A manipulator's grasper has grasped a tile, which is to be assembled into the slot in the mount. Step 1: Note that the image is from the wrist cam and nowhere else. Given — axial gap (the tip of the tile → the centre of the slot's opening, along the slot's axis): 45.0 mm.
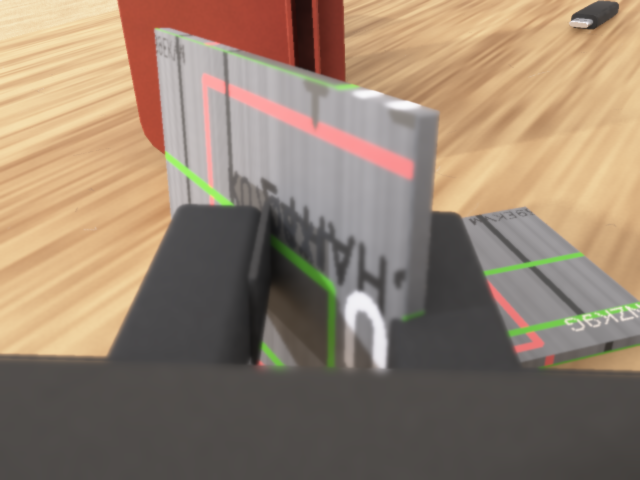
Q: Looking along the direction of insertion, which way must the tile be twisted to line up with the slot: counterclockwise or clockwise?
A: counterclockwise
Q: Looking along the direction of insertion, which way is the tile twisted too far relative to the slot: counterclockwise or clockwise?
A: clockwise
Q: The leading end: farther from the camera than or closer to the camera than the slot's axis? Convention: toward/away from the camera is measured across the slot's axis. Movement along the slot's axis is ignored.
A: farther
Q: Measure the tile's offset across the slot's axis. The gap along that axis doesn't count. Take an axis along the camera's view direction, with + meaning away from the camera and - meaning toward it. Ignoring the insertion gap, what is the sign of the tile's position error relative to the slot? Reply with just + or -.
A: +
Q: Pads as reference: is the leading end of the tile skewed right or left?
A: left
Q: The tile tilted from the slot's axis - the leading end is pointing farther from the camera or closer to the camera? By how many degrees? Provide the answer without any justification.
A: farther, 15.6°
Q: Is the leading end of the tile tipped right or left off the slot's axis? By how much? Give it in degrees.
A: left, 25.5°
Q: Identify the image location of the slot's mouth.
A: (303, 45)
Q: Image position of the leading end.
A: (172, 161)
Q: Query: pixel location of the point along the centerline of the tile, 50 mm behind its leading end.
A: (301, 266)
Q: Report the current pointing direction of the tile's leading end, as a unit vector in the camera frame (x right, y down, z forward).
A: [-0.50, -0.35, 0.79]
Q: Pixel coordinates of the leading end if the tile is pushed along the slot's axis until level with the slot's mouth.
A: (206, 86)
